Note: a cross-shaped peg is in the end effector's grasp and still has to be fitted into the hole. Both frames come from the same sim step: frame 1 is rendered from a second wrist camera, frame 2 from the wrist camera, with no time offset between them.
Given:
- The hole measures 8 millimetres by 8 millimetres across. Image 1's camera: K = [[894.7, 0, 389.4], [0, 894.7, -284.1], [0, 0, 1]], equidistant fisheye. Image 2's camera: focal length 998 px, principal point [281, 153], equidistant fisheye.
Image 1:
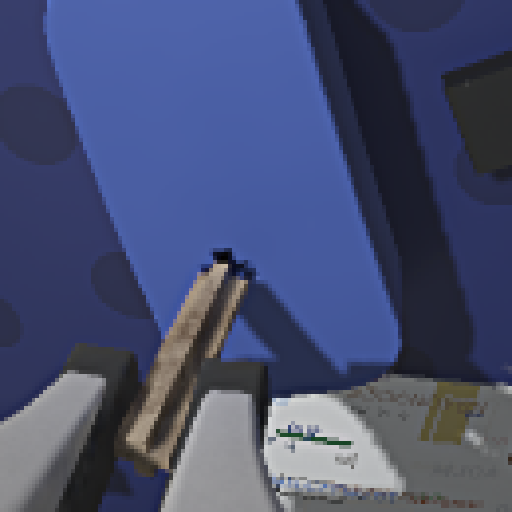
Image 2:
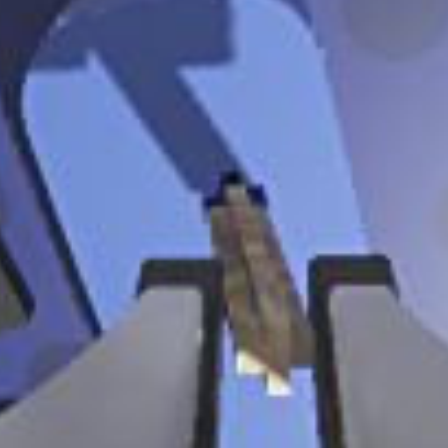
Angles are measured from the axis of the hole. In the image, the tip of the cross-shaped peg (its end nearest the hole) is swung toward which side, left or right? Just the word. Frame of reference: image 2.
left
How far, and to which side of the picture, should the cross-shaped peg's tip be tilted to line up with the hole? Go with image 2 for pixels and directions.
6° to the right
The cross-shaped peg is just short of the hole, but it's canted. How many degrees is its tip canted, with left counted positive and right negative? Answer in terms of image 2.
+6°
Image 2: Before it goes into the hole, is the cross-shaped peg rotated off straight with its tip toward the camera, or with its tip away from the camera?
It's rotated with its tip away from the camera.
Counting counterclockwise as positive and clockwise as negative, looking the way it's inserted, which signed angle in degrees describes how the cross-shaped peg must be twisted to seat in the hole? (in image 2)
14°
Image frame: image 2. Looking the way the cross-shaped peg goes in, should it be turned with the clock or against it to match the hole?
Against it
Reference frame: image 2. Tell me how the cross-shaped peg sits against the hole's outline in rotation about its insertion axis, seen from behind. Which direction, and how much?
Clockwise, 14 degrees
